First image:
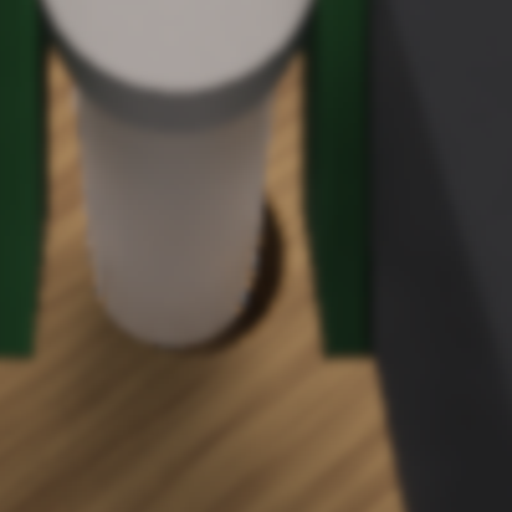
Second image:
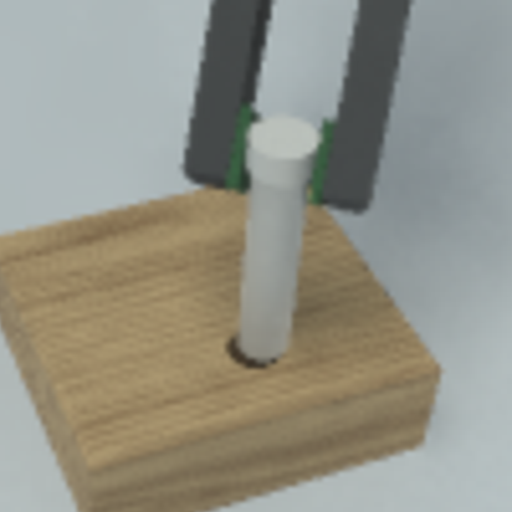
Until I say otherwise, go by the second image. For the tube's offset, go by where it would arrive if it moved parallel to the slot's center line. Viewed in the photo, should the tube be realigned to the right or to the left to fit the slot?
Left
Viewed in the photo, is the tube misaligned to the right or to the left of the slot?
Right
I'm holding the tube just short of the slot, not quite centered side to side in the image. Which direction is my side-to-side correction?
Leftward.
